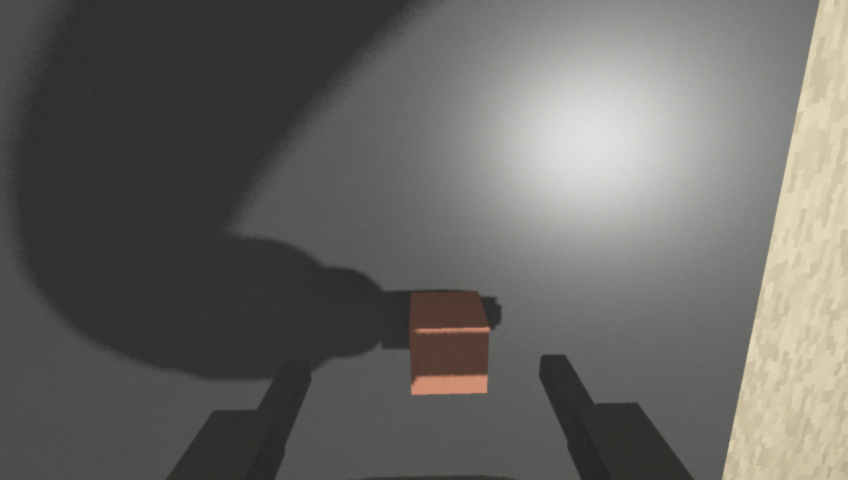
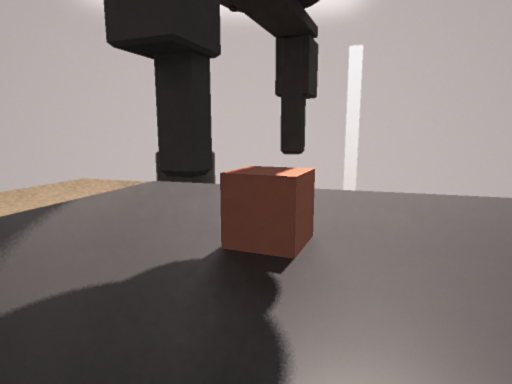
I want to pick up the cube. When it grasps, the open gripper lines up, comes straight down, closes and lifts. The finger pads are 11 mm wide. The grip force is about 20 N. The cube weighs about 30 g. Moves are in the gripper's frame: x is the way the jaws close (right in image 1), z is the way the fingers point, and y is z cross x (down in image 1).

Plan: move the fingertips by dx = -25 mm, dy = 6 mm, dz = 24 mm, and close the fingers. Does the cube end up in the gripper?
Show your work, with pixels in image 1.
Open fingertips: [272, 346] and [467, 343]
Their height above the table: 13 mm
Way in: a finger hits the cube at [476, 361].
Answer: No
